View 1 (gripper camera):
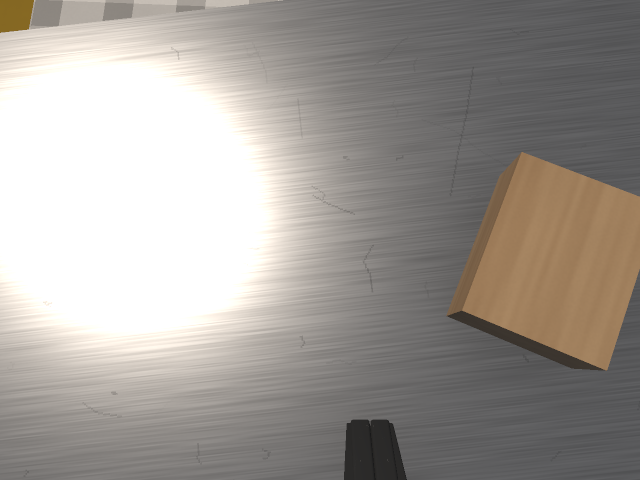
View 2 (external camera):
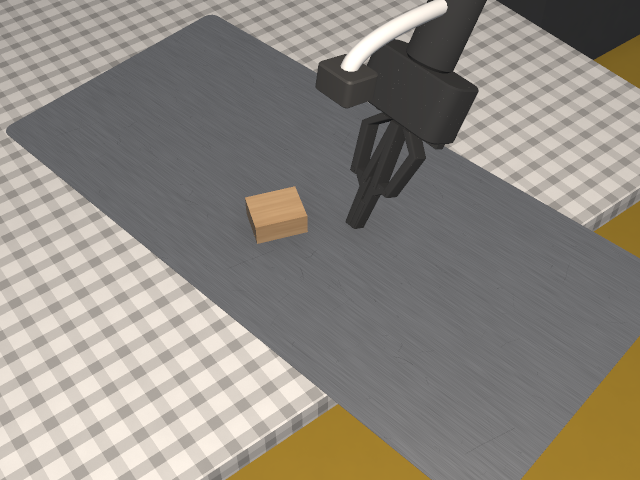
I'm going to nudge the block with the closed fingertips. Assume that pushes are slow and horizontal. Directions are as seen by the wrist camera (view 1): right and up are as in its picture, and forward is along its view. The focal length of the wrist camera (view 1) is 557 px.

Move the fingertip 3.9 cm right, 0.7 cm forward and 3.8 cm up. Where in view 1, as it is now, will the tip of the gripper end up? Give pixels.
(495, 310)

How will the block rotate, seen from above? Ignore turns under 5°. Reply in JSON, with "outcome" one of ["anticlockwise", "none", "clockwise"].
{"outcome": "none"}
